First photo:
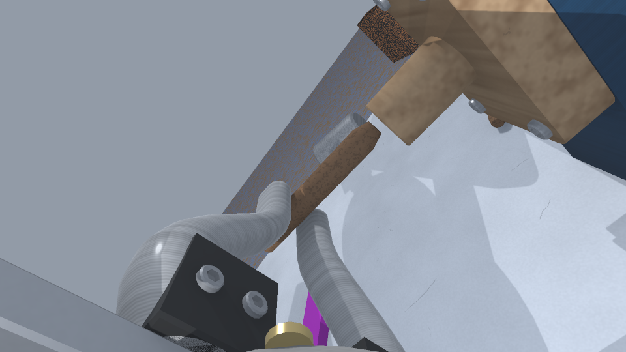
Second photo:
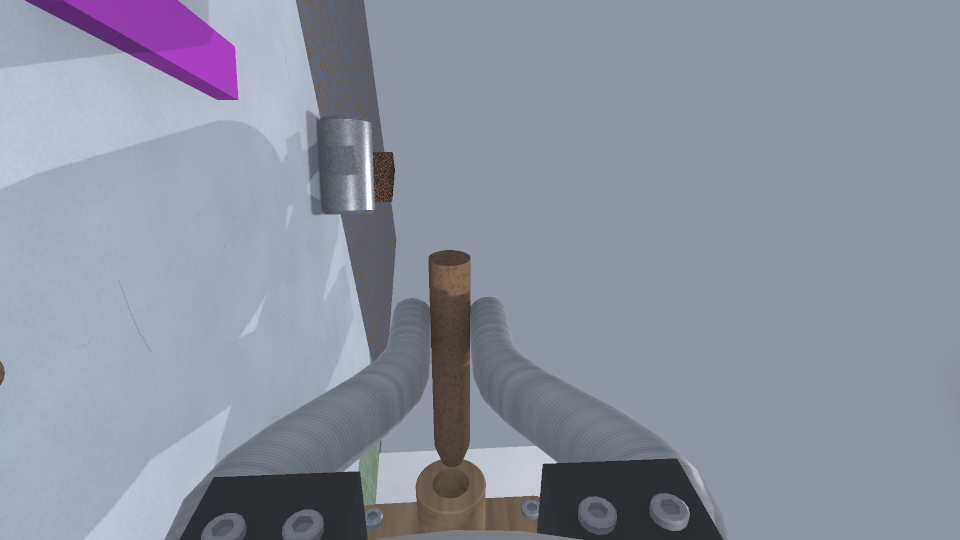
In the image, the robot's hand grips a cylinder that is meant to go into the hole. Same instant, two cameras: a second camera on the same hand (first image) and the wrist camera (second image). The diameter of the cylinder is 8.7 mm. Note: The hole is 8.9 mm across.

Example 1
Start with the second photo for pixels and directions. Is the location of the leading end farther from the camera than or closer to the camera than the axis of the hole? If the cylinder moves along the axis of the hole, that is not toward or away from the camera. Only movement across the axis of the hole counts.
Farther

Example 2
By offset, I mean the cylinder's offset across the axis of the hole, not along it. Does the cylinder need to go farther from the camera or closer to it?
Closer to the camera, by 5.1 mm.

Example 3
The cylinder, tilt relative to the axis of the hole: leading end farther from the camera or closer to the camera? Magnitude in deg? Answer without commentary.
0.0 degrees

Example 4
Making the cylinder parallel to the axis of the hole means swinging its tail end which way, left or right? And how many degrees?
Left, 0.4 degrees
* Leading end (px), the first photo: (375, 127)
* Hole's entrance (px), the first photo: (386, 126)
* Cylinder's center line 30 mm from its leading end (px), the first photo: (310, 194)
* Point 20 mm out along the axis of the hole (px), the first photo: (339, 175)
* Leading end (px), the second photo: (452, 458)
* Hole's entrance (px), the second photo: (450, 483)
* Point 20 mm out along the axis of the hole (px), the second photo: (449, 417)
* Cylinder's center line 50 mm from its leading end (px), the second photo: (449, 276)
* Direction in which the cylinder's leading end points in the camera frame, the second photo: [-0.01, 0.92, 0.40]
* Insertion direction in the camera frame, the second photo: [-0.01, 0.92, 0.40]
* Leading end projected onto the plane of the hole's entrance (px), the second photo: (452, 466)
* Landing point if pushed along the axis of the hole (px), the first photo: (381, 120)
